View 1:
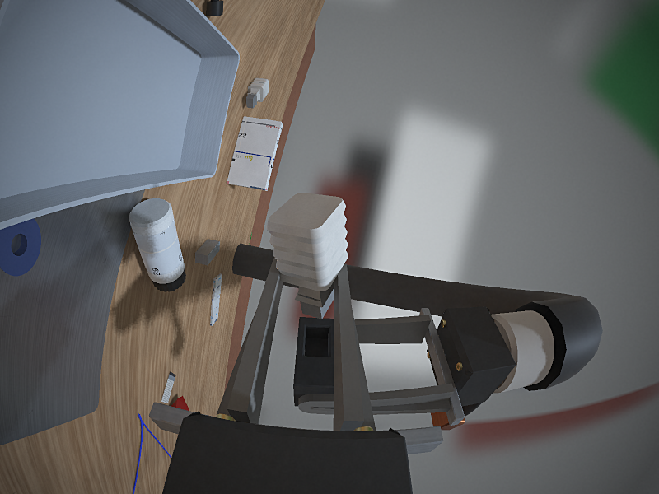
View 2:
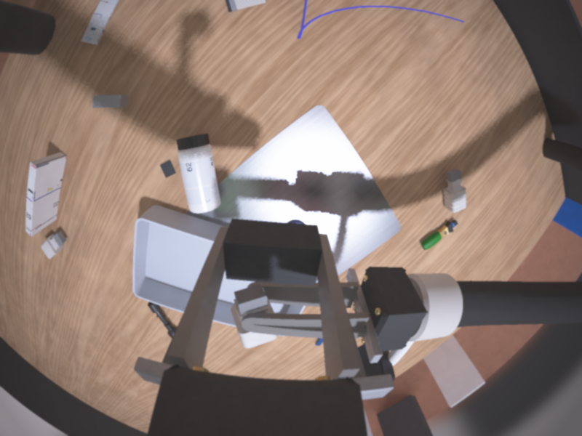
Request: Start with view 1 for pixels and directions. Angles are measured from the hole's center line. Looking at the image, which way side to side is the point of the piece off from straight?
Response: Right

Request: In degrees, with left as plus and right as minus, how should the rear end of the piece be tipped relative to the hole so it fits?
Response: -8°

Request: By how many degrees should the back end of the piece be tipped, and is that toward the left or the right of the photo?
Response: 8°, toward the right.

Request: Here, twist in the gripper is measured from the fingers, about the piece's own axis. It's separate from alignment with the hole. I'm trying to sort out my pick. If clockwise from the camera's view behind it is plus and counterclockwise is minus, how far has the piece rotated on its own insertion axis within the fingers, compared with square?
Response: 23°

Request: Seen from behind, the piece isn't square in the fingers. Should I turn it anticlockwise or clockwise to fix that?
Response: anticlockwise

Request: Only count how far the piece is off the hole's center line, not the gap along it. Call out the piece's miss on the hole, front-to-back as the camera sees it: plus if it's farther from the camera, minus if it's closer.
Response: +6.7 mm

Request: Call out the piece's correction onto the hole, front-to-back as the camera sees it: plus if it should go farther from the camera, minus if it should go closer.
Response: -6.7 mm

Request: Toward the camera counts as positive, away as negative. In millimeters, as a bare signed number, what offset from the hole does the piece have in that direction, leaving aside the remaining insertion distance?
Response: -6.7

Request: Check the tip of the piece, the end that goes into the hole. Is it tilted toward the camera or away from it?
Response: Away from it

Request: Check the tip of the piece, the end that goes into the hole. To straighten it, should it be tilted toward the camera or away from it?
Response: Toward the camera

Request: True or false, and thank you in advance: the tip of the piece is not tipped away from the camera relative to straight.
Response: False

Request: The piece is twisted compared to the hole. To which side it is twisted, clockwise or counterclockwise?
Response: Clockwise

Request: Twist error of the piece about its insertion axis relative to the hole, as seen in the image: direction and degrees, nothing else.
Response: clockwise 24°
